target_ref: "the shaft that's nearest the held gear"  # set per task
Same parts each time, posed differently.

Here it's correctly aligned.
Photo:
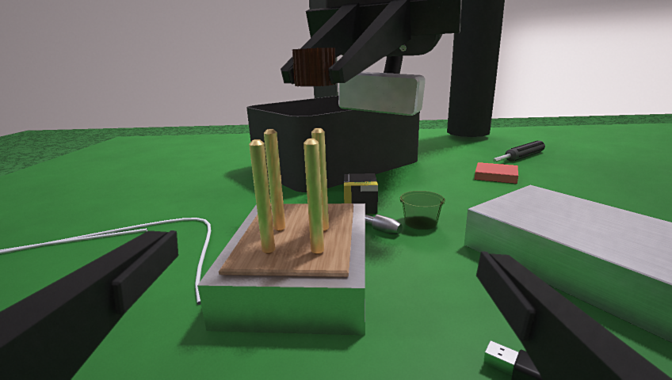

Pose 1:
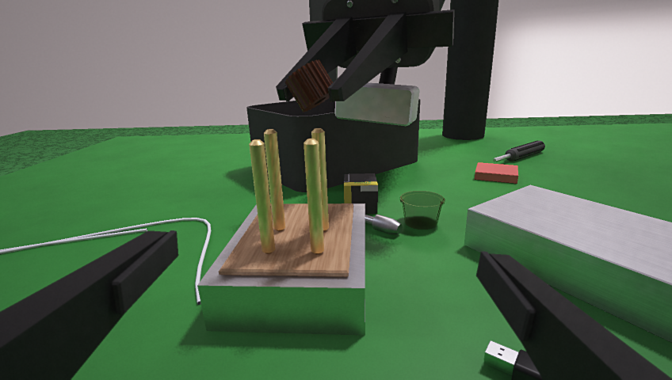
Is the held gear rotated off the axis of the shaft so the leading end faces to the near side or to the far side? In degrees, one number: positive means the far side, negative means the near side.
-16
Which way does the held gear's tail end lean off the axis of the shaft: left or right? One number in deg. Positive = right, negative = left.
-29
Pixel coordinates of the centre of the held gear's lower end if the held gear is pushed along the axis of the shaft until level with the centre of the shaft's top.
(321, 128)

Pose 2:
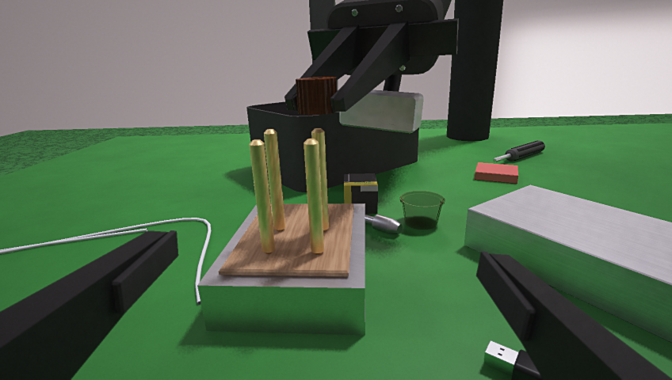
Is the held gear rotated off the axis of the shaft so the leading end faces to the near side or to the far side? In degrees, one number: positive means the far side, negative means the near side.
0
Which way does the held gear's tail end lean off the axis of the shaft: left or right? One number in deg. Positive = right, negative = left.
0
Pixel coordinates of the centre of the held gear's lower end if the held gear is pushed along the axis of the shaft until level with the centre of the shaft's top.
(318, 127)

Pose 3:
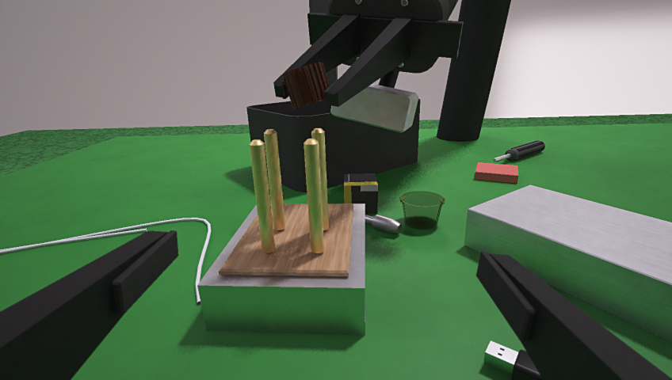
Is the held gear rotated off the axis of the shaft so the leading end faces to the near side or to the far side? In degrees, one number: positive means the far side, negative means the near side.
-7
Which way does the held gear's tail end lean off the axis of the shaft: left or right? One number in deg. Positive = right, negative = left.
-14
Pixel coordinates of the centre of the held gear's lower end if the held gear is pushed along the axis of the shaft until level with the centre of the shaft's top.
(314, 130)
